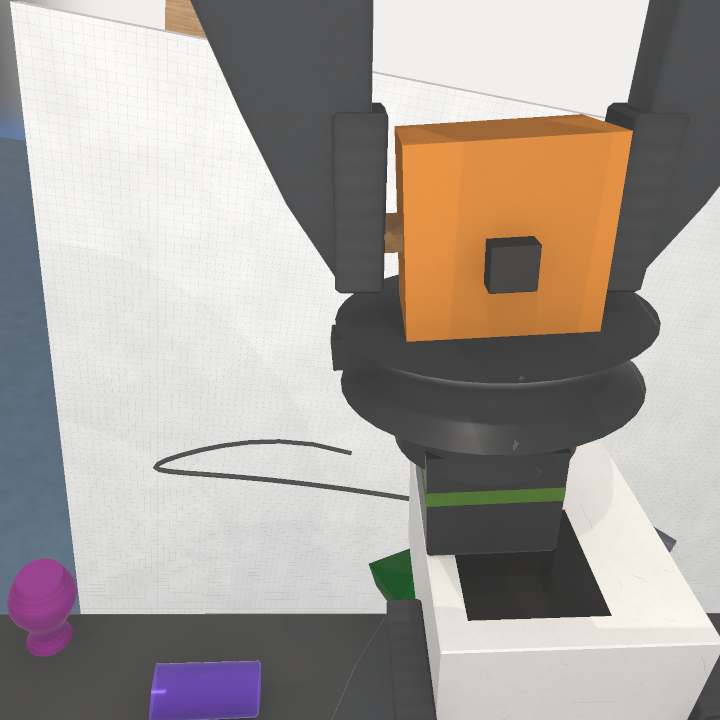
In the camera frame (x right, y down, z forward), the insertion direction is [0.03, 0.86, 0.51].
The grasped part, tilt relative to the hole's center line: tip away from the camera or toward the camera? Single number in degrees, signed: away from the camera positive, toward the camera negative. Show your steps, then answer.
If it were straight, the grasped part would be seen about 45° from end-on
It's seen about 46° from end-on
Its tail end leans 46 - 45 = 1° away from the camera, so its tip points toward the camera
=> -1
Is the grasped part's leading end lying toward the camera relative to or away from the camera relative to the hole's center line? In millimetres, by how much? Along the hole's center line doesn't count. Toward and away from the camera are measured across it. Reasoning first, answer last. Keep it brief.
Tip at [479, 509], hole at [521, 559]
Gap along the axis ≈ 1.1 mm
Pushed straight in, it lands at [478, 514]
Its miss has a component of 35.7 px away from the camera
Scale that way ≈ 4.47 px/mm
Offset = 35.7 / 4.47 = 8.0 mm
=> away, 8.0 mm
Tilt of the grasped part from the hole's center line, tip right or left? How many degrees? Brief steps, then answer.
Tip at [479, 509]
50 mm back along its center line: [495, 229]
If it were straight, that would be at [510, 231]
The difference has a component of 15.8 px left
At about 7.79 px/mm, that's 15.8 / 7.79 = 2.0 mm
Its tail end leans asin(2.0 / 50) = 2° that way, so its tip points right
=> right, 2°
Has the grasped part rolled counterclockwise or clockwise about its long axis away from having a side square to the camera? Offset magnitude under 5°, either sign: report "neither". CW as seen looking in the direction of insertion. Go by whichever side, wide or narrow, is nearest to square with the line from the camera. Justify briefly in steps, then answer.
Across its tip, its midline runs from [423, 512] to [535, 507]
Square to the camera, that would run from [423, 503] to [537, 516]
So it's rolled about 13° counterclockwise
=> counterclockwise
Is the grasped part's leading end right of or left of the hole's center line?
left
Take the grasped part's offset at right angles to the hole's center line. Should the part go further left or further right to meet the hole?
right
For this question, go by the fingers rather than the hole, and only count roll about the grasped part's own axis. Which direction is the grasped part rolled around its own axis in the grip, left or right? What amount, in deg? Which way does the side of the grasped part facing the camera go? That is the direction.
left, 1°
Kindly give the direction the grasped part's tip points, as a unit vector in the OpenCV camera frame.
[0.06, 0.87, 0.49]
